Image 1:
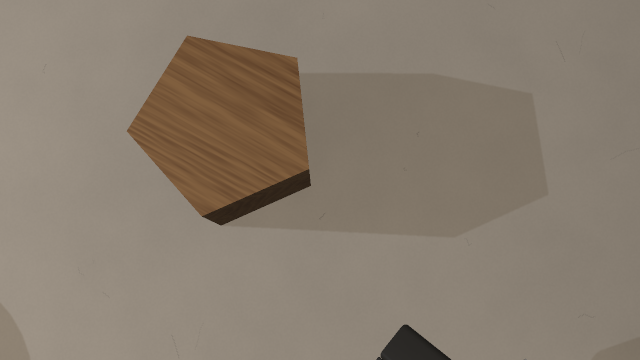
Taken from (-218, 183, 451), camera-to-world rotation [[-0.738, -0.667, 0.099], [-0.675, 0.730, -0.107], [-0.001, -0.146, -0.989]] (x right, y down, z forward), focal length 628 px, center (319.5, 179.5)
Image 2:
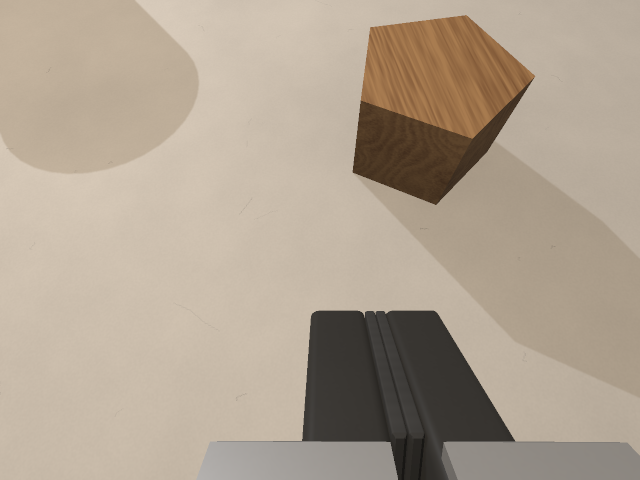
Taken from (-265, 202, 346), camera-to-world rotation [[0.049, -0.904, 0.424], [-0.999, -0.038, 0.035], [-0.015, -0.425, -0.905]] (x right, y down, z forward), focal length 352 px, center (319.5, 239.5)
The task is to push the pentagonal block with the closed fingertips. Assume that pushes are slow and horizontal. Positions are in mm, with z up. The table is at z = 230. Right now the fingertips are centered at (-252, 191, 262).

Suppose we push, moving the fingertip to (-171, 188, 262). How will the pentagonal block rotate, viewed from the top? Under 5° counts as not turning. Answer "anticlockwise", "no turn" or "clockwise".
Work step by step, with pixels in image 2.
The push goes from (373, 342) to (380, 89).
In image 2, it goes mostly up.
The center of mass is at (425, 111). Projected to the push's height, it's at (435, 80).
The push's line passes left of the center of mass.
Pushing up, left of the center of mass, turns it clockwise.
Answer: clockwise

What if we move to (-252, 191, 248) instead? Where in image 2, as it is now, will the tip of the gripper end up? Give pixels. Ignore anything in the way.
(367, 353)
